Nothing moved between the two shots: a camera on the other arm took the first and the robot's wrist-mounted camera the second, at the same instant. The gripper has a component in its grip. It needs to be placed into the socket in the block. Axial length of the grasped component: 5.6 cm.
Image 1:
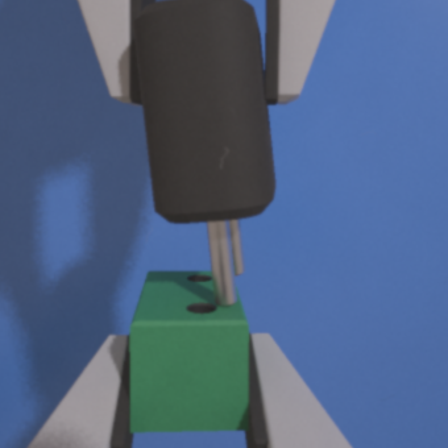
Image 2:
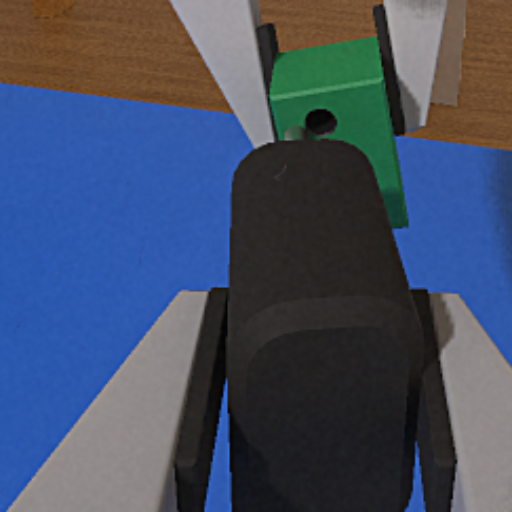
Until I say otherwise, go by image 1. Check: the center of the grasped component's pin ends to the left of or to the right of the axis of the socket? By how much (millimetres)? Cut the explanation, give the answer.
right, 6.6 mm

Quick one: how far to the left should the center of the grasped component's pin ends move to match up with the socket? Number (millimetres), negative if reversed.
+6.6
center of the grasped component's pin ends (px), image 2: (295, 180)
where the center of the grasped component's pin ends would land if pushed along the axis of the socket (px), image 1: (231, 289)

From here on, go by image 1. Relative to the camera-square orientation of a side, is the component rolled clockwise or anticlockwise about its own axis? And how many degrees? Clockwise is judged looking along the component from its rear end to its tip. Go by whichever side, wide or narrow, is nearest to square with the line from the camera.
clockwise, 8.5 deg
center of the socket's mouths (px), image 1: (200, 291)
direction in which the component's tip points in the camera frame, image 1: [0.11, 0.99, 0.04]

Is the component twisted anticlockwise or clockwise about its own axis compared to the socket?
clockwise

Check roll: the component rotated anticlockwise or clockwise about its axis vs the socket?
clockwise
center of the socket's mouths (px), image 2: (329, 167)
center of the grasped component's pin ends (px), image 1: (231, 287)

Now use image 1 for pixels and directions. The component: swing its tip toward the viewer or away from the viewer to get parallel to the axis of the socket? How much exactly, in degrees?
toward, 0.2 deg
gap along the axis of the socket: 0.5 mm

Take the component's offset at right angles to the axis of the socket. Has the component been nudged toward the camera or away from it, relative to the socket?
Away from it
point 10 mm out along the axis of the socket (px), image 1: (200, 244)

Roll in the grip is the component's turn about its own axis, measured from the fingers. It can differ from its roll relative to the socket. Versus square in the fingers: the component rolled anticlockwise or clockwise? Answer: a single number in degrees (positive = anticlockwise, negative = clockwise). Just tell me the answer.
+0.1

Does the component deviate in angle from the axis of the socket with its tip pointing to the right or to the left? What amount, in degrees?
right, 6.4 deg

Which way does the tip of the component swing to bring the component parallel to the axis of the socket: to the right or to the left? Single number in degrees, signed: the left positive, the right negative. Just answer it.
+6.4
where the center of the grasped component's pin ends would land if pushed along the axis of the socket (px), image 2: (295, 178)
